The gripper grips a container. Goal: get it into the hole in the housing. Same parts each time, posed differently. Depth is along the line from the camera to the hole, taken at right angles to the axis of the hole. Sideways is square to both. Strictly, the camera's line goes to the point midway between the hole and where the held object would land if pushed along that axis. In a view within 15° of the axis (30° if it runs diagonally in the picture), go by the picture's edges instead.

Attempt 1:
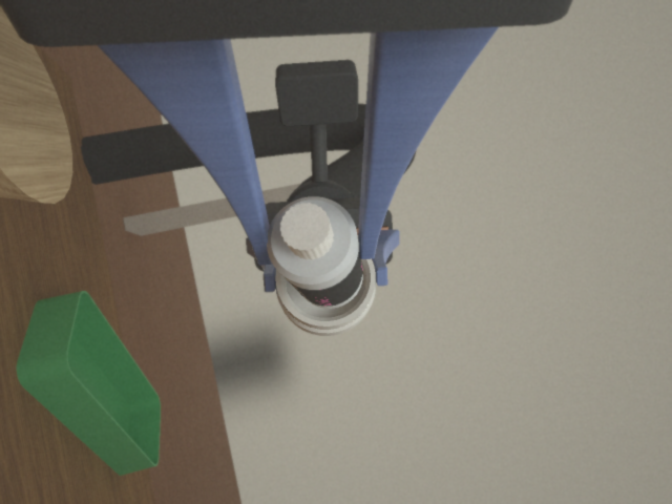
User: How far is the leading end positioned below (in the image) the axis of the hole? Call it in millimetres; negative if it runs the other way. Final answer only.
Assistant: +2.5
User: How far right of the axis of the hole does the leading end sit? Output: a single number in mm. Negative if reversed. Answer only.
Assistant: +2.0
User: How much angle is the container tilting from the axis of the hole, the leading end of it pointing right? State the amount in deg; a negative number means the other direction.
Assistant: +6

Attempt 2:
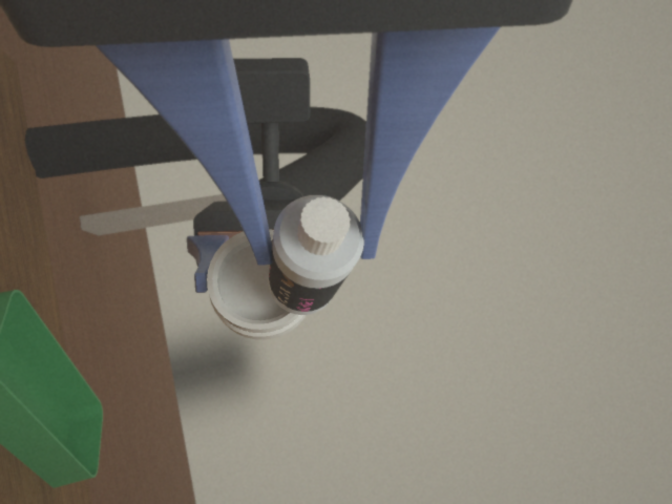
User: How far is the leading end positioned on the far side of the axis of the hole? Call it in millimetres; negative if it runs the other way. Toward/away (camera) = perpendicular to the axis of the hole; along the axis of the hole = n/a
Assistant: -5.6
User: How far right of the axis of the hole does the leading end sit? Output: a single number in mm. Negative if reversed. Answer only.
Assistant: +19.0
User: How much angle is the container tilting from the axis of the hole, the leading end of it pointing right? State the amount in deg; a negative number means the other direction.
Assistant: -5

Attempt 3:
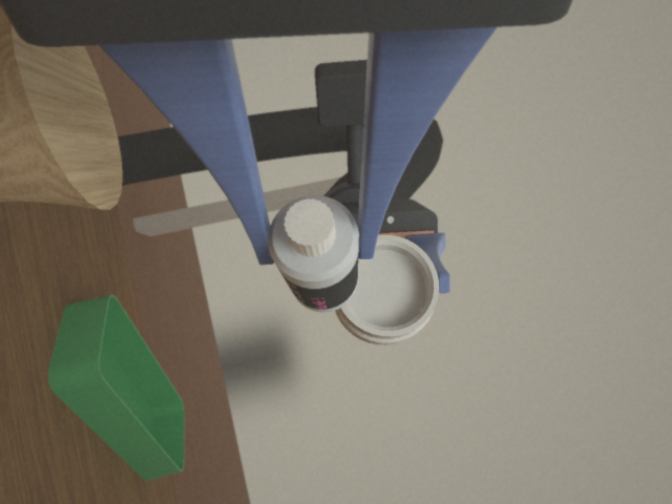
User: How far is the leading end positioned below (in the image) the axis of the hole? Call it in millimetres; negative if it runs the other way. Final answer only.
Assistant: -1.2
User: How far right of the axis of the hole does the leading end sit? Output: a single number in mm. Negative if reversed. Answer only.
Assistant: -29.5
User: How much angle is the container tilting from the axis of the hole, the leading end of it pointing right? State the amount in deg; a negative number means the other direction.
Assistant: +2

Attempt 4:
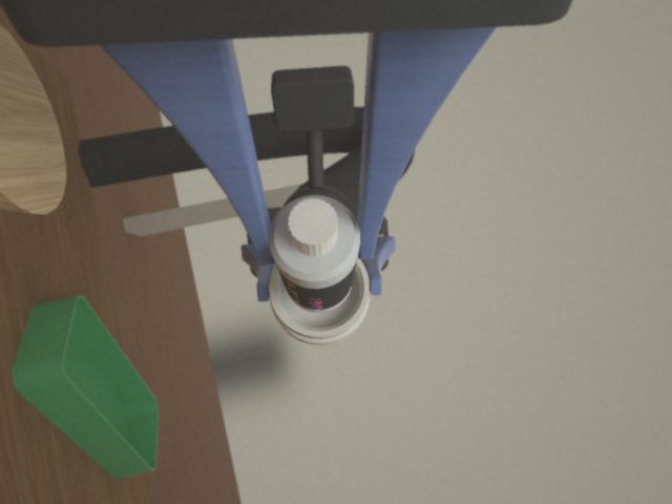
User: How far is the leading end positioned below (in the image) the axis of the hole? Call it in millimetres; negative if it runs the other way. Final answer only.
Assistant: 0.0
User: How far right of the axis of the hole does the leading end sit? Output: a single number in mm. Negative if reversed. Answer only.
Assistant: 0.0
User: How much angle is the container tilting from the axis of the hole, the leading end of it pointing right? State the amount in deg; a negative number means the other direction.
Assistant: 0

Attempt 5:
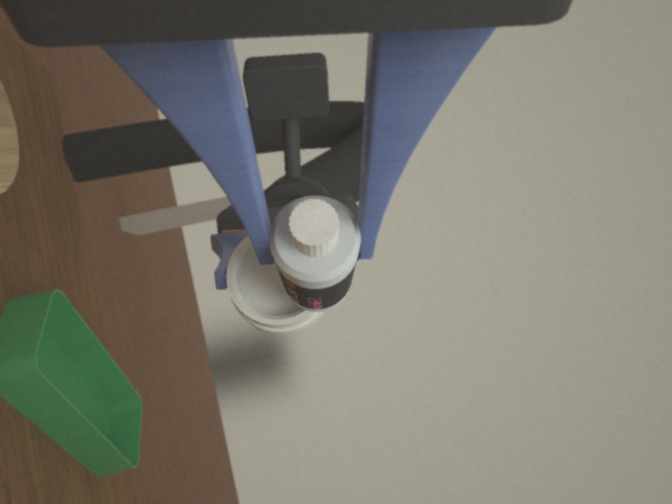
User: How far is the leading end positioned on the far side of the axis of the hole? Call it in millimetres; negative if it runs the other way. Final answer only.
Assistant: -8.8
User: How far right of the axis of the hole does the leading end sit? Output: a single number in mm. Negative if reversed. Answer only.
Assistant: +17.1
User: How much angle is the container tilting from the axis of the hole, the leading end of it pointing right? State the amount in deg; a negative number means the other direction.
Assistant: -1

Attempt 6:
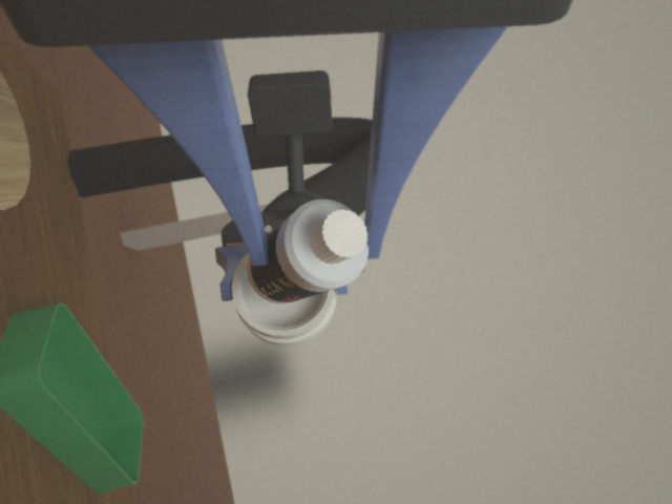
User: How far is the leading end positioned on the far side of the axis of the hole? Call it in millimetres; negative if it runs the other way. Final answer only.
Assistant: +3.7
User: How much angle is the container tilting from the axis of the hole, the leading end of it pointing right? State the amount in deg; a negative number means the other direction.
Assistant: -19

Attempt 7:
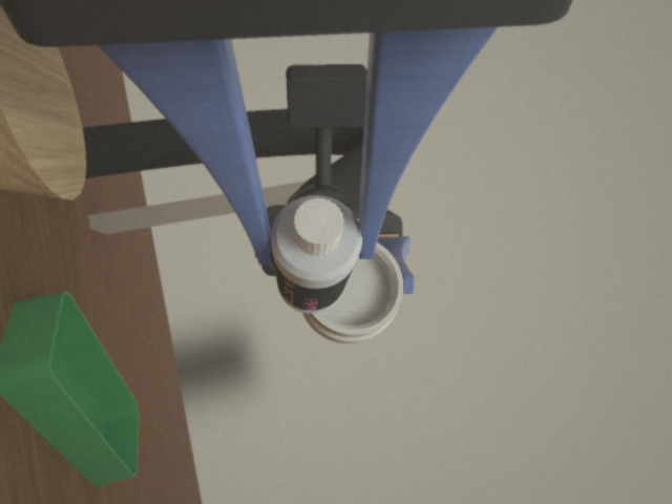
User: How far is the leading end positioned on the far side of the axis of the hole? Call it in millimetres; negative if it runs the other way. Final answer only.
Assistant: -6.8
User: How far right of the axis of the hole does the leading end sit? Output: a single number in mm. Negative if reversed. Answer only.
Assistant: -19.4
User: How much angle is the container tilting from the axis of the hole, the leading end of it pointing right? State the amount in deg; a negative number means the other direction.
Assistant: 0

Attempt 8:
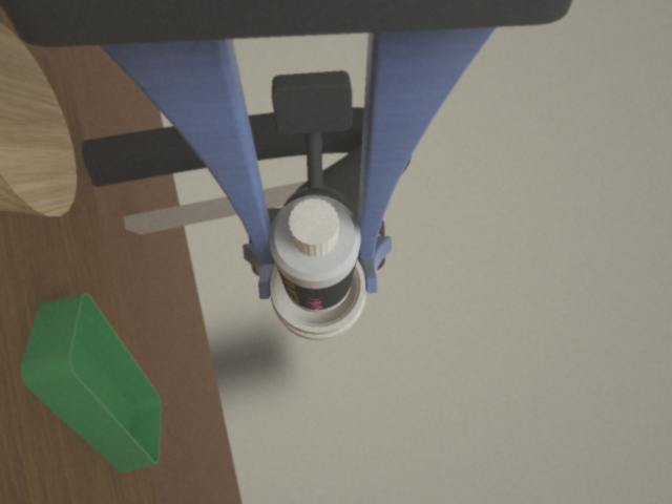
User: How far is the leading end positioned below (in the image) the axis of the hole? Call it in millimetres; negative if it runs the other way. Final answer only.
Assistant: +3.5
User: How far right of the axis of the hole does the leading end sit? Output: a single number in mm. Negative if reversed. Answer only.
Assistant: +0.6
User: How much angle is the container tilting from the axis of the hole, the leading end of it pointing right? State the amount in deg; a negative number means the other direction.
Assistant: -1
